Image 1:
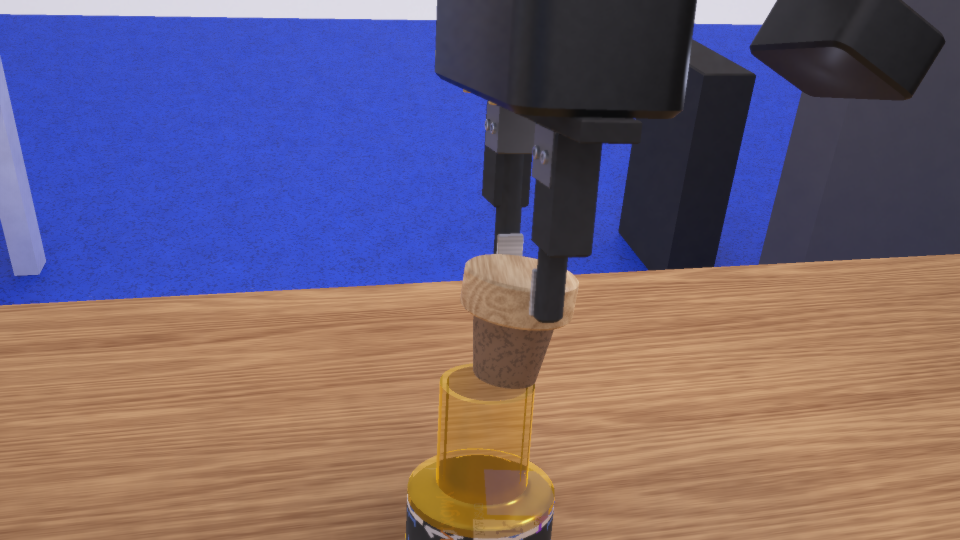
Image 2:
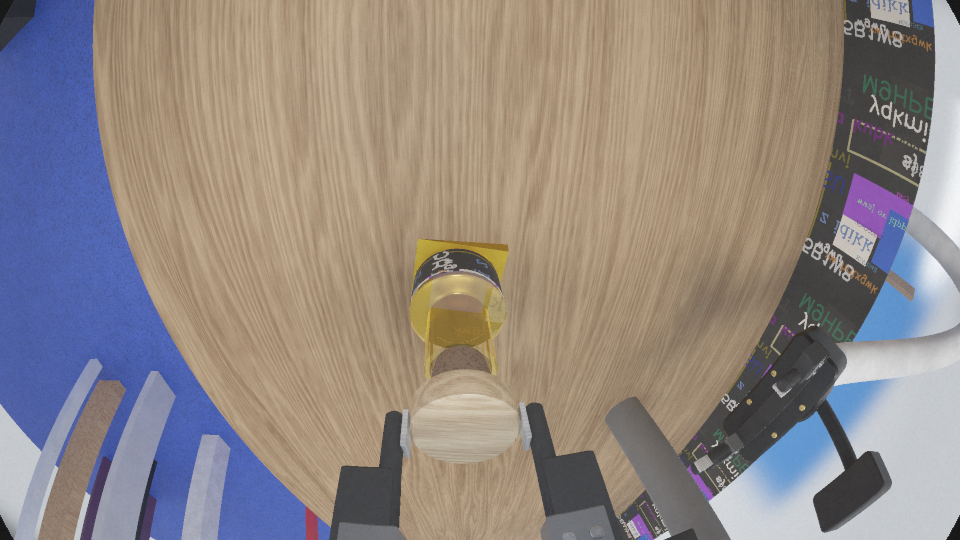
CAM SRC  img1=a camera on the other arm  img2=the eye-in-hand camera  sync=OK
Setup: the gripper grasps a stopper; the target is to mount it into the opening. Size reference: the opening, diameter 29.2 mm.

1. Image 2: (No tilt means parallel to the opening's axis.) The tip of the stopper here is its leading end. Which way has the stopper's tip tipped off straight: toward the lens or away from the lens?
Away from the lens, by 5.6°.
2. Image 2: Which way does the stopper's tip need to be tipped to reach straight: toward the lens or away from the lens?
Toward the lens, by 5.6°.
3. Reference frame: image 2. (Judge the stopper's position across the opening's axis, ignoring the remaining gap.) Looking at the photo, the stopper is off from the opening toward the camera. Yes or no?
Yes
